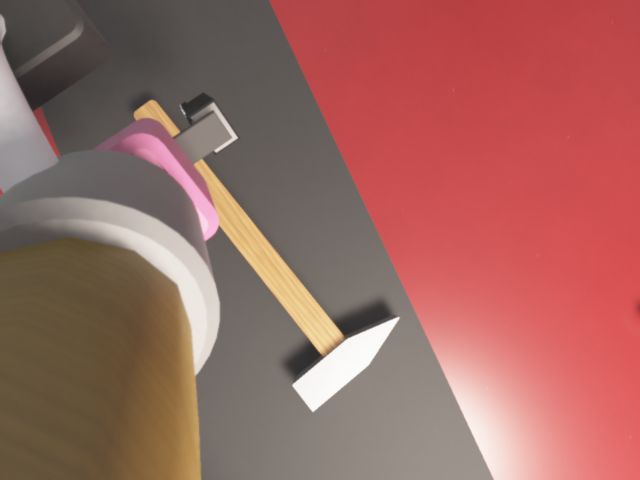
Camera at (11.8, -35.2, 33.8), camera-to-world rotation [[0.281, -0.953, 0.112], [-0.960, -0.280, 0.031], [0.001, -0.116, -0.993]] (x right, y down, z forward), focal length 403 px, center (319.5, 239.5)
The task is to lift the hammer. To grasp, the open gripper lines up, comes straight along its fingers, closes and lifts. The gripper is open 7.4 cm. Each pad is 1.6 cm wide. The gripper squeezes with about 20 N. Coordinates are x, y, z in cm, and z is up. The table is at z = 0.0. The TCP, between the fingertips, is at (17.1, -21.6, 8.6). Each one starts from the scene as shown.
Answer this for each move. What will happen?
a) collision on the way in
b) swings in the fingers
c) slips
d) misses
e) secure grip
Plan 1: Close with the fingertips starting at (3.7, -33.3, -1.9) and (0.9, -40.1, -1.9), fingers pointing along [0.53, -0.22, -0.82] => a
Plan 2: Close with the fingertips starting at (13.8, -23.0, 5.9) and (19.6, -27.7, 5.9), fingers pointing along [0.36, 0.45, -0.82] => d
